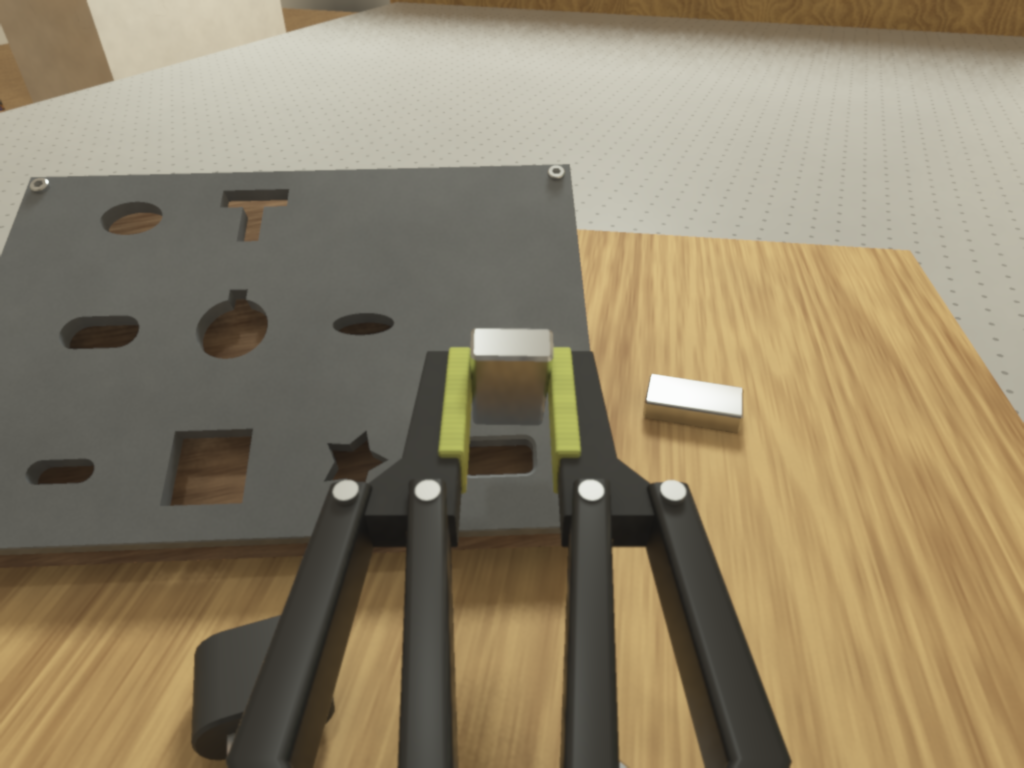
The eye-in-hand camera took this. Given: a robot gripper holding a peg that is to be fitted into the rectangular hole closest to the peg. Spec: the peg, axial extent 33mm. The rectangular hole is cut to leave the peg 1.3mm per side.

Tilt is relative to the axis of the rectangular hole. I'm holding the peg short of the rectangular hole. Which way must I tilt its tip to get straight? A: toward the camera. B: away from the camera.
B
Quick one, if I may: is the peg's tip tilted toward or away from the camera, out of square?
Toward
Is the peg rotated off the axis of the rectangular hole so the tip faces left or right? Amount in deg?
Left, 1°
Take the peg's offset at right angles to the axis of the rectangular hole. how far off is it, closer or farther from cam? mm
farther, 3 mm
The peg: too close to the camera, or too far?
Too far
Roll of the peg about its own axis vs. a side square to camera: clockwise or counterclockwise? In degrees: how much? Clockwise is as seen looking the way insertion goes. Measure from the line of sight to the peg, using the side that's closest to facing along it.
Counterclockwise, 3°
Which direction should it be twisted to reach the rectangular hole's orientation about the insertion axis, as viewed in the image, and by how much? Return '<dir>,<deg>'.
counterclockwise,2
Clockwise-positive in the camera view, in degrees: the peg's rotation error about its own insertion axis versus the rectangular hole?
2°
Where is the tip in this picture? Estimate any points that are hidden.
(507, 411)
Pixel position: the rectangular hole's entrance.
(498, 455)
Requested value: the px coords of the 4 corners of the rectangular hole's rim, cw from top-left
(462, 439), (532, 437), (534, 472), (462, 475)
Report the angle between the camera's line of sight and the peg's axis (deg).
27°
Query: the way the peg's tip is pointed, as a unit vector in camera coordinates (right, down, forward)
[-0.03, 0.48, 0.87]
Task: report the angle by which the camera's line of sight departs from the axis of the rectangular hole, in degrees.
21°
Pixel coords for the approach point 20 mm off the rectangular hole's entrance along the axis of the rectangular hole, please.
(497, 427)
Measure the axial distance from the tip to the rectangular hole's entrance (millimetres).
23 mm
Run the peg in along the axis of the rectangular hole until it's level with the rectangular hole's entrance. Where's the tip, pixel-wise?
(507, 445)
